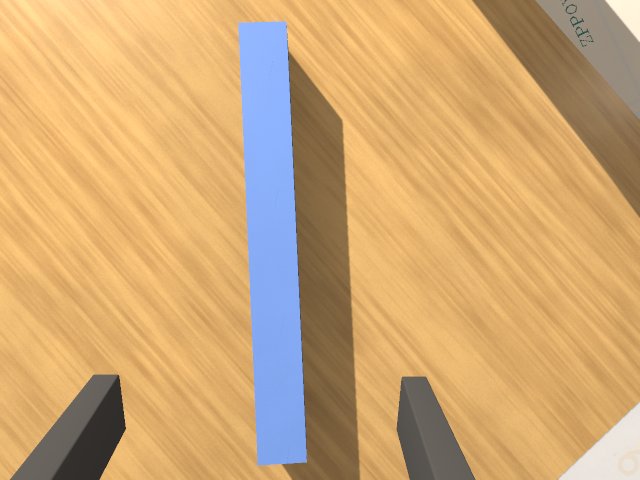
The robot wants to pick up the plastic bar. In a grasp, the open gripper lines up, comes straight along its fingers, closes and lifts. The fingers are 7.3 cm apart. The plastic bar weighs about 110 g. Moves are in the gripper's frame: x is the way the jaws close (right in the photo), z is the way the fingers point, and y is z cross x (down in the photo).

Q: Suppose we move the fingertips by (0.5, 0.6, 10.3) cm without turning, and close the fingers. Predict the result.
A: It's held firmly, and lifts cleanly.

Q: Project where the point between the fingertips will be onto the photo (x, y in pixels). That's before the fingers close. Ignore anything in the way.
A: (292, 274)

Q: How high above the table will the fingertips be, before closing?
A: 1.3 cm

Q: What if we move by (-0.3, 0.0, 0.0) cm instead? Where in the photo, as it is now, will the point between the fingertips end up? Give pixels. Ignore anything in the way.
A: (251, 403)

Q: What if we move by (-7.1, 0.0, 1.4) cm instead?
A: (18, 371)
